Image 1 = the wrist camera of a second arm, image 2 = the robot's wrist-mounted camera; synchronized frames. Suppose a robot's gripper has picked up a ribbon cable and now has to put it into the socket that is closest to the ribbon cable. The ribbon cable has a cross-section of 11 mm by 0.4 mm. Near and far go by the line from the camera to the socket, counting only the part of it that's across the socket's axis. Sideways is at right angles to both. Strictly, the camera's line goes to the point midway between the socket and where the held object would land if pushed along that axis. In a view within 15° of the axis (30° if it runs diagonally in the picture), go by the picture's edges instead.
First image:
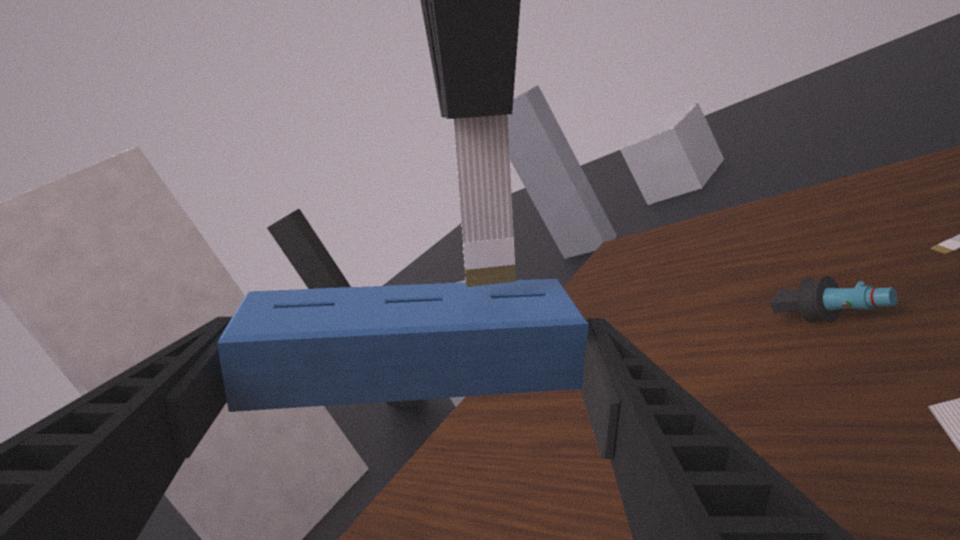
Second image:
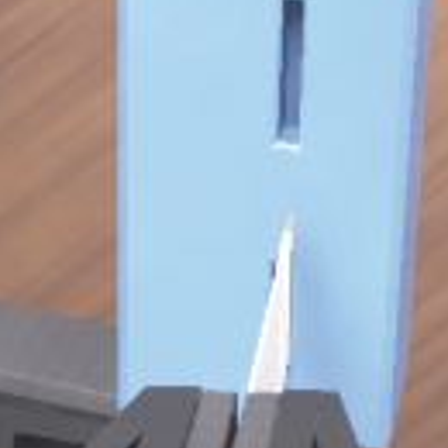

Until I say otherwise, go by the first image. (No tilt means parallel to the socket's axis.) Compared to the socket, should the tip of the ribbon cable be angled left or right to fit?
Left.

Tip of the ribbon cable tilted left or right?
Right

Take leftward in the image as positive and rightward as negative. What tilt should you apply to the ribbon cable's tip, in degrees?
4°

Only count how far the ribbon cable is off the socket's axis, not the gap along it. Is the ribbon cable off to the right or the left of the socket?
It's off to the left.

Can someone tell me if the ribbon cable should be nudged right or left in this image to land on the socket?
It should be nudged right.

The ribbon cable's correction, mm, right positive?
6.2 mm

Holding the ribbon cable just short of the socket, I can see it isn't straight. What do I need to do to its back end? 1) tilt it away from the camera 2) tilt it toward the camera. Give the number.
2

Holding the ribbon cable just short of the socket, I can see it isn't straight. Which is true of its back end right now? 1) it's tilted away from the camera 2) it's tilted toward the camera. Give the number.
1
